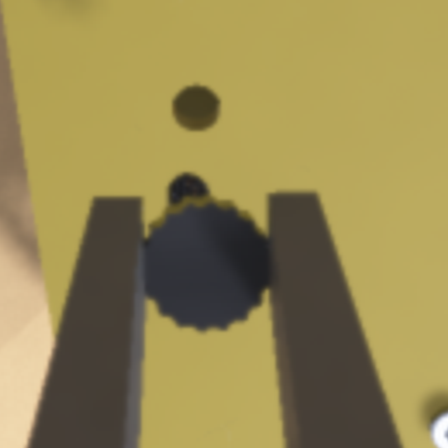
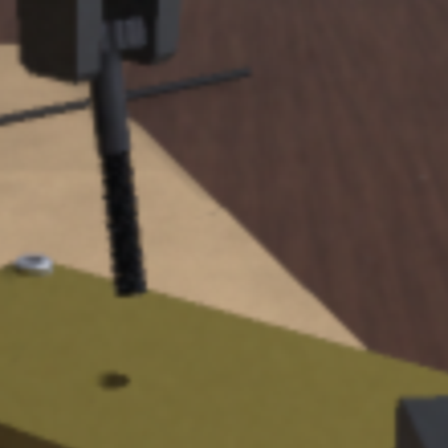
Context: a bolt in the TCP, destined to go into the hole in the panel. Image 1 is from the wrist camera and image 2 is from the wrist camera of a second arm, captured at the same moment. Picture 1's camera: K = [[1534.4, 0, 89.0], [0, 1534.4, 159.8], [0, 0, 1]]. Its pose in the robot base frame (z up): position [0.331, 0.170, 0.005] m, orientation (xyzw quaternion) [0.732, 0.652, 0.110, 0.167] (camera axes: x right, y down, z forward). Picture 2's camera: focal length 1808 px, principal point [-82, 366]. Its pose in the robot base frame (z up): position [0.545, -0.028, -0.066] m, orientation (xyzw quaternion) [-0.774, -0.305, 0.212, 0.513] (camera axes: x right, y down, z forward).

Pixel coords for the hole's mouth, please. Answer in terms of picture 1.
[196, 108]

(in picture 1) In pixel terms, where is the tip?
[187, 193]

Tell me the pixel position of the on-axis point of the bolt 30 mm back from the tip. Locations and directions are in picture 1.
[202, 250]

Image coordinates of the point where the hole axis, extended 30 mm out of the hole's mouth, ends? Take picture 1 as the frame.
[198, 212]

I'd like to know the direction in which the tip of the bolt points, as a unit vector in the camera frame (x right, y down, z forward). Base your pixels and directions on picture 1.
[0.02, -0.16, 0.99]

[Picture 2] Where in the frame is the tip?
[131, 293]

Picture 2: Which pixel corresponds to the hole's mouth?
[109, 380]

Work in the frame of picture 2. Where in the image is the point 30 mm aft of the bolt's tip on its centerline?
[105, 79]

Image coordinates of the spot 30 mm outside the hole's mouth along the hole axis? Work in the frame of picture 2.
[115, 181]

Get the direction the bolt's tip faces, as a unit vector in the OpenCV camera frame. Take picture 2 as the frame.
[0.14, 0.97, 0.18]

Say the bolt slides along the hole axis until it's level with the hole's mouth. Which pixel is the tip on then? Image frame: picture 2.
[128, 391]

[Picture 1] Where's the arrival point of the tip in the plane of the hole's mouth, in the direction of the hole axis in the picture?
[187, 143]

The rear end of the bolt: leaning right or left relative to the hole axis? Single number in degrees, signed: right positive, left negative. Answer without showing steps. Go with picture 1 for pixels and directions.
3

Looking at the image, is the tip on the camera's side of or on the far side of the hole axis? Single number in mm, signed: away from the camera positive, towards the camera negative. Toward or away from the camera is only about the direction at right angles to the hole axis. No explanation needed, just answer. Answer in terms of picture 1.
4.6

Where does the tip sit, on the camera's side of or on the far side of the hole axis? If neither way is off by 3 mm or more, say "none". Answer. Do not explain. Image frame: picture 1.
Far side

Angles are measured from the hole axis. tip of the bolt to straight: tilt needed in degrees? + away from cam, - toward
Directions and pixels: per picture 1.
-14°

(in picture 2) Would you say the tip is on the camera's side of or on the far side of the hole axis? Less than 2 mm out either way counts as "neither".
Camera's side

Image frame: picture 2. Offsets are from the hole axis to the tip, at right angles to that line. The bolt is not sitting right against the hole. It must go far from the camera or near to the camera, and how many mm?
Far from the camera, by 3.9 mm.
